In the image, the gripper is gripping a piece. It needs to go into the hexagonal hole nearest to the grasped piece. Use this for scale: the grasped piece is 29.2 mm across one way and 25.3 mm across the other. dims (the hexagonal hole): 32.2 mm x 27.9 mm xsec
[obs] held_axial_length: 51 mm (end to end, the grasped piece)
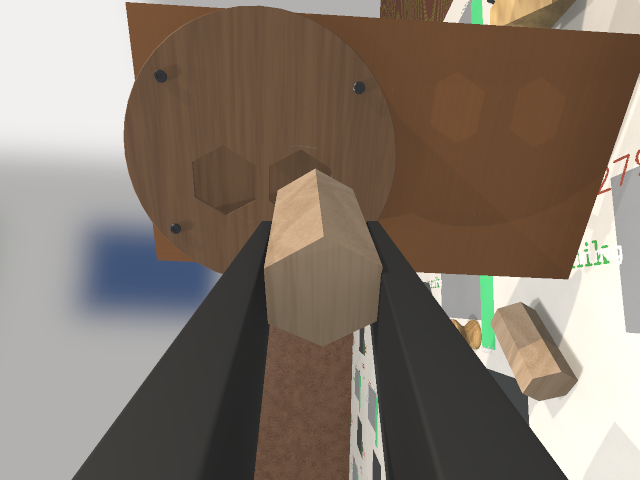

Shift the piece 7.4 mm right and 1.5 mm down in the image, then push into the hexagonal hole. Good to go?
No. That move goes the wrong way. Tilt the piece's rear end 2° left and 4° up in the image, pivoting on its tip. Roll it 3° clockwise, as seen from its rear end. Shift the piece 7.4 mm left and 1.5 mm down in the image. Then slide it straight in.

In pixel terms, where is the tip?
x=315, y=210

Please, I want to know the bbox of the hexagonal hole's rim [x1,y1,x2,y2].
[269, 151, 331, 217]

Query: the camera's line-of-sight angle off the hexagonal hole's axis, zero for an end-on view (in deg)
14°

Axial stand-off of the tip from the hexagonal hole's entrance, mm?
Can't tell exactly from nearly end-on: probably 27 to 44 mm. A look from the side would settle it.

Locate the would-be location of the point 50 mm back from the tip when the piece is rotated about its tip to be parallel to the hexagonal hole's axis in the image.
x=313, y=278

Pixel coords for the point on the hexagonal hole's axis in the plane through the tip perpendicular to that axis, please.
x=294, y=214

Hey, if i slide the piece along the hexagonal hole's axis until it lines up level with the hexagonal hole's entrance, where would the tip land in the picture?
x=316, y=182
